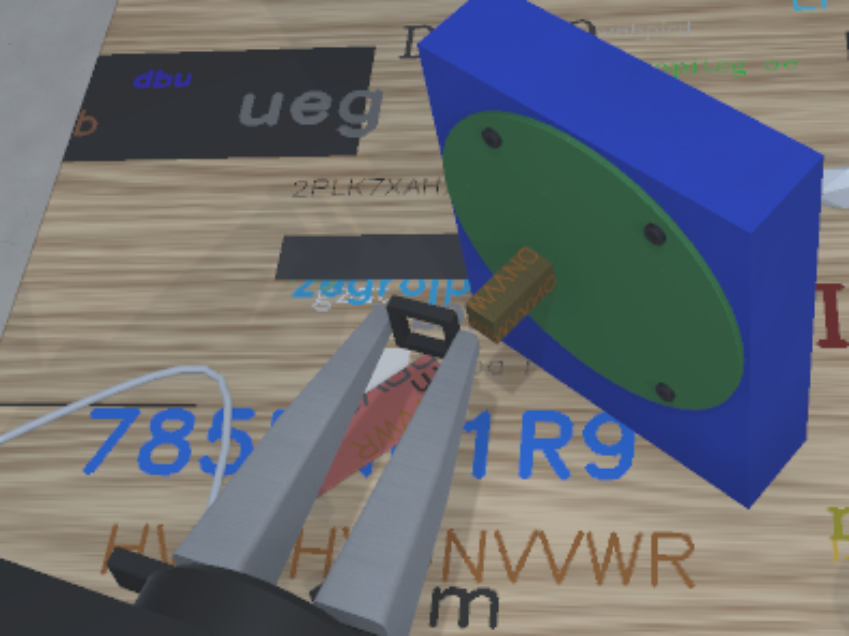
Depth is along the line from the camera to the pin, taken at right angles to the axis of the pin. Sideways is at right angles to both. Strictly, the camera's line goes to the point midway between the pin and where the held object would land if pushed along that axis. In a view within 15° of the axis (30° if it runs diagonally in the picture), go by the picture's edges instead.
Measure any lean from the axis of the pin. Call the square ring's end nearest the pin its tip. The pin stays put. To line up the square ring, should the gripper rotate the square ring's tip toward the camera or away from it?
Rotate the tip 12° toward the camera.
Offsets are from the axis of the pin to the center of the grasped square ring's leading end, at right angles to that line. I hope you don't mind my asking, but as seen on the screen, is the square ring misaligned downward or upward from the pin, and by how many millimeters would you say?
Upward, 11.3 mm
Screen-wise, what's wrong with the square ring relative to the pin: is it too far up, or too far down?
It's too far up on the screen.
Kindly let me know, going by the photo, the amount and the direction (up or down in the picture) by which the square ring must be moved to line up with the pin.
Down, 11.3 mm
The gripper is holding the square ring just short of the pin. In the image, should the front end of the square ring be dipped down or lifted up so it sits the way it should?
down
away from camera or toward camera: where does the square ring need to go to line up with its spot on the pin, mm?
toward camera, 3.8 mm
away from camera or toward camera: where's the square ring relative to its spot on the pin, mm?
away from camera, 3.8 mm
